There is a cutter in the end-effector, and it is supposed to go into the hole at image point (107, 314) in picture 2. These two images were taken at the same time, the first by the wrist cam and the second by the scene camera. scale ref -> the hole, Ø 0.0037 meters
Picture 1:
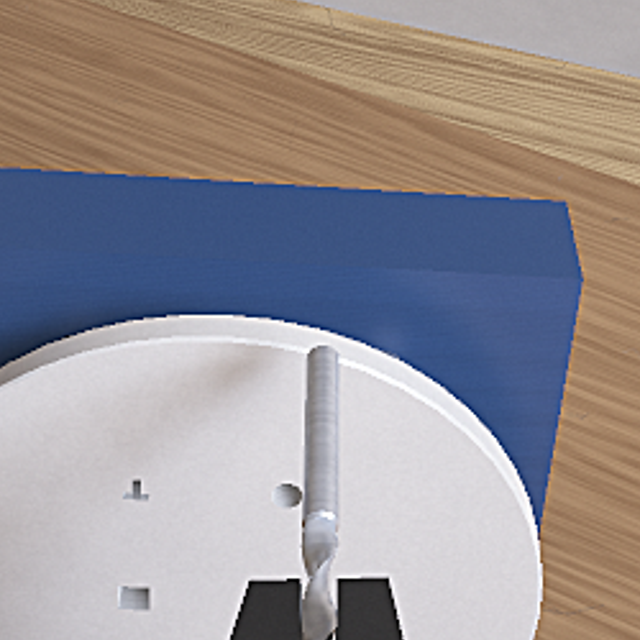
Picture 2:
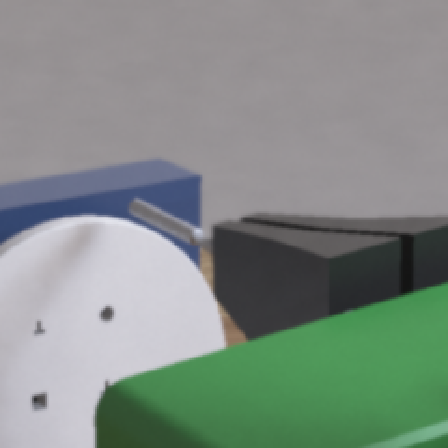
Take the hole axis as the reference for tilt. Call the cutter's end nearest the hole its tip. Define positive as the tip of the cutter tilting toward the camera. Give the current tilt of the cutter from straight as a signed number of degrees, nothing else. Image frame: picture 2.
2
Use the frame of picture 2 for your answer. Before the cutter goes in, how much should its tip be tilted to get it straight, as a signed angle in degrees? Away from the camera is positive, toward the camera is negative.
+2°
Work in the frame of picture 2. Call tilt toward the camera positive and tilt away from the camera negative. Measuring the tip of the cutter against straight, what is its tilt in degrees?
+2°
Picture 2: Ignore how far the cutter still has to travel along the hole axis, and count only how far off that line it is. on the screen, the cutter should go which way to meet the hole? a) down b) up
a
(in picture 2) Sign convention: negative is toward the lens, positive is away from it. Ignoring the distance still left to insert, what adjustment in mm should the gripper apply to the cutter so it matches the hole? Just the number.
11.1
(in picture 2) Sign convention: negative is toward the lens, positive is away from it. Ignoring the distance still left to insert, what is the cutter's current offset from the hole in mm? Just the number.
-11.1
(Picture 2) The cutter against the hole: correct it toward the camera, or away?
away
